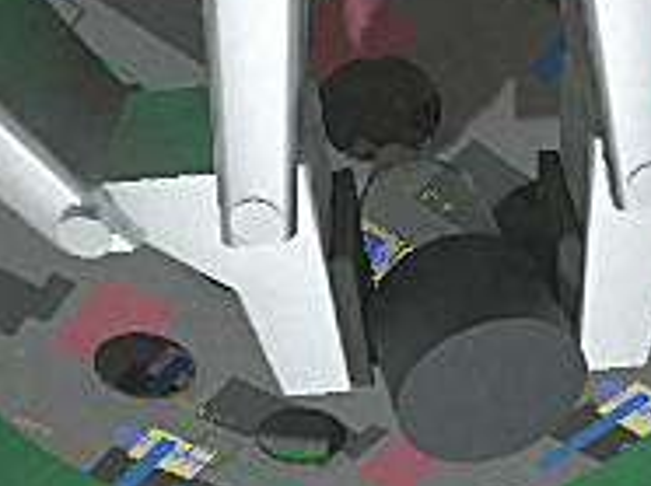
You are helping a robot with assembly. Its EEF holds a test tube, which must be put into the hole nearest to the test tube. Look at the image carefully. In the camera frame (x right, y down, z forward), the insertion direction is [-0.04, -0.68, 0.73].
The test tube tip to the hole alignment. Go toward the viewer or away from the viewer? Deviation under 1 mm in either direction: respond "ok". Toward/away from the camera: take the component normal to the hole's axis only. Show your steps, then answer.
Leading end at [391, 157], hole at [378, 115]
Gap along the axis ≈ 2.1 mm
Pushed straight in, it lands at [391, 148]
Its miss has a component of 32.9 px away from the viewer
Scale that way ≈ 6.3 px/mm
Offset = 32.9 / 6.3 = 5.2 mm
Answer: Toward

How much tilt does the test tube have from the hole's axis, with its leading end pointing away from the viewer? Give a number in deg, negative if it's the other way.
+4

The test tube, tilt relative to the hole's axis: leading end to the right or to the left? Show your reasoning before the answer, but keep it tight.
Leading end at [391, 157]
30 mm back along its center line: [450, 294]
If it were straight, that would be at [398, 314]
The difference has a component of 52.4 px to the right
At about 9.08 px/mm, that's 52.4 / 9.08 = 5.8 mm
Its tail end leans asin(5.8 / 30) = 11° that way, so its leading end points to the left
Answer: Left
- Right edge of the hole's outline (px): [441, 113]
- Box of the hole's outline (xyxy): [315, 58, 441, 167]
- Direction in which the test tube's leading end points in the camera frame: [-0.24, -0.61, 0.76]
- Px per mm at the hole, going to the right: 7.6
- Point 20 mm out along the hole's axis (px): [381, 209]
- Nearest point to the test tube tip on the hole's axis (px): [378, 124]
